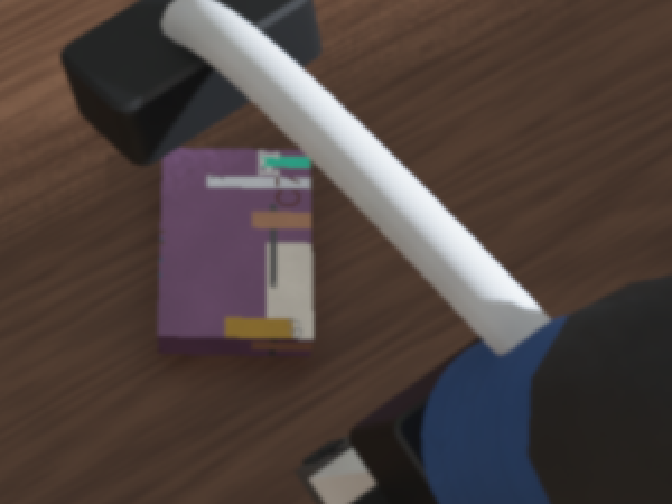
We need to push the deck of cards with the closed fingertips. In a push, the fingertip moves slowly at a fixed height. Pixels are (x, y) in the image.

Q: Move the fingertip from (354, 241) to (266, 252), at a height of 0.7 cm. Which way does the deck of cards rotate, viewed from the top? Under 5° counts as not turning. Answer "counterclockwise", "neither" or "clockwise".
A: neither
